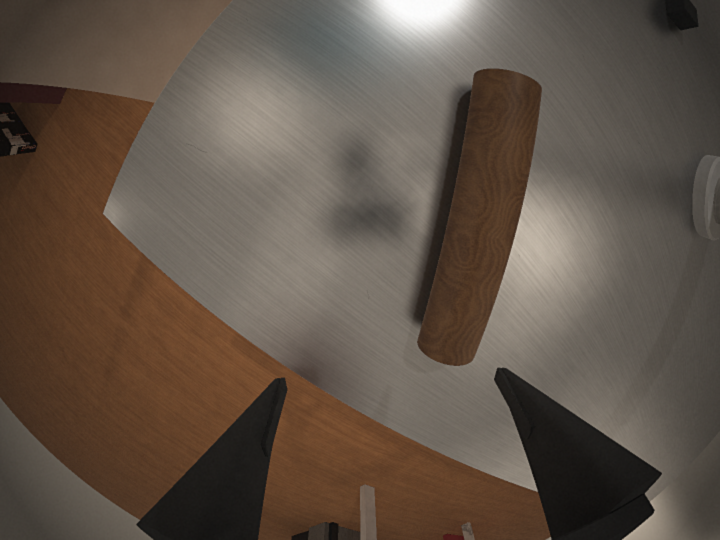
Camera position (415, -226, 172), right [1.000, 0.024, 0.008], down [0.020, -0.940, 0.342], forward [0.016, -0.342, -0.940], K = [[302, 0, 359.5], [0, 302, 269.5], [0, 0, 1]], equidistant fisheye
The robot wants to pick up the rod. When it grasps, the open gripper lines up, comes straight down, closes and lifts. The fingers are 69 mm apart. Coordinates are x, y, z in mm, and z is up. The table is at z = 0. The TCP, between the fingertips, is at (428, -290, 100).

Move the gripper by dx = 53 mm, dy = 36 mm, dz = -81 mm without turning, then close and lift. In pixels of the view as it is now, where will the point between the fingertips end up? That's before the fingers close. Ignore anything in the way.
(477, 223)

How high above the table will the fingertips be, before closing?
19 mm

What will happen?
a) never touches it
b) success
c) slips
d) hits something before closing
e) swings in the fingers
b

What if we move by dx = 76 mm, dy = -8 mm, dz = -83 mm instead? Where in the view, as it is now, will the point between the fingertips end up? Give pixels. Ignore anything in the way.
(499, 297)

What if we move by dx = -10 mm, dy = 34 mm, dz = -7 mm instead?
(366, 273)

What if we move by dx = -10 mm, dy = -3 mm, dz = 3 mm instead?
(364, 395)

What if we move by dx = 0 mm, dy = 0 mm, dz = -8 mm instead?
(392, 367)

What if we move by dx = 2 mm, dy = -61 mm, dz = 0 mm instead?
(386, 479)

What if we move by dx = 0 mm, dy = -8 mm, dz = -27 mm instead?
(385, 354)

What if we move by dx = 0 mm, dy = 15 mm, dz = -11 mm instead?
(394, 324)
